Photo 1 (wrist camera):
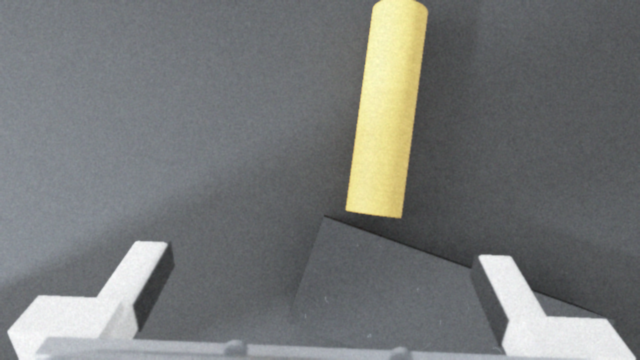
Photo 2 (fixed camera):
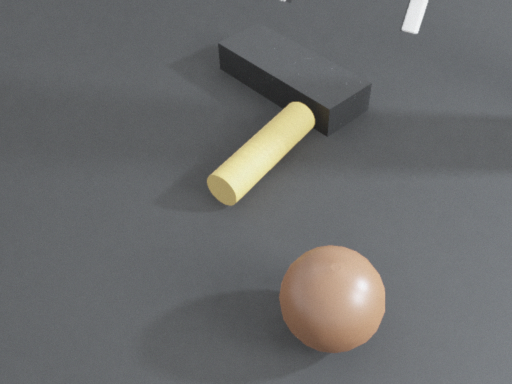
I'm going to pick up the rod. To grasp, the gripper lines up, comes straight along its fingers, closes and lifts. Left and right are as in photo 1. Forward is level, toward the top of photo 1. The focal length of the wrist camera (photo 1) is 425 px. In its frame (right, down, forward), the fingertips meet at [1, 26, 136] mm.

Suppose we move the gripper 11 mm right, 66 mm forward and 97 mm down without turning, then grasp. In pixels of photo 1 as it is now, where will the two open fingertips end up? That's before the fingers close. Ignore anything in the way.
[255, 112] and [428, 118]

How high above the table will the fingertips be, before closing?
19 mm

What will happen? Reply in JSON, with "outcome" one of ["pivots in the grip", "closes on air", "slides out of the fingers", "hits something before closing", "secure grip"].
{"outcome": "secure grip"}

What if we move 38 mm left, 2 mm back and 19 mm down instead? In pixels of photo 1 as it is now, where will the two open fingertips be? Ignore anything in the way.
[88, 250] and [349, 261]

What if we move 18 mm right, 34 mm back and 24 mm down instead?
[242, 336] and [499, 347]
